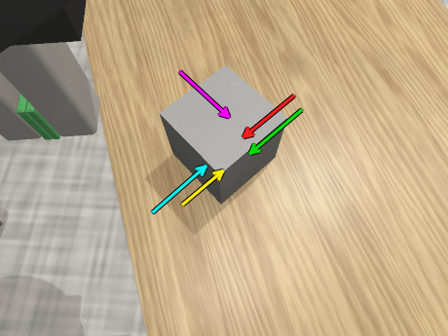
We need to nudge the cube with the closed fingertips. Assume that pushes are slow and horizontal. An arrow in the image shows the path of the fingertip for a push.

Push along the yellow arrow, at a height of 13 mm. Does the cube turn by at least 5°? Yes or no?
Yes
